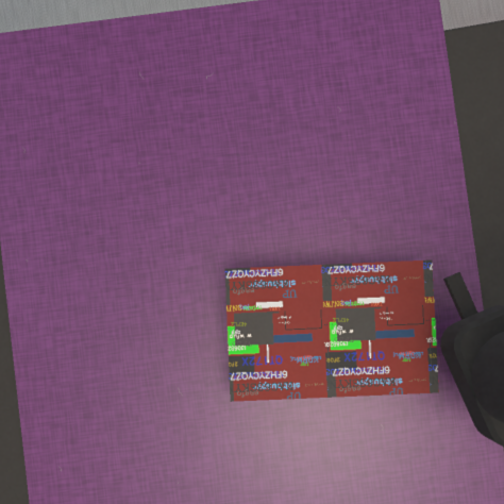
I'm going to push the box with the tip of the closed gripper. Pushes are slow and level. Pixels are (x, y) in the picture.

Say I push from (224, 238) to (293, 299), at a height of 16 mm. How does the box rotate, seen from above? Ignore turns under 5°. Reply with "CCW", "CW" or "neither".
CCW
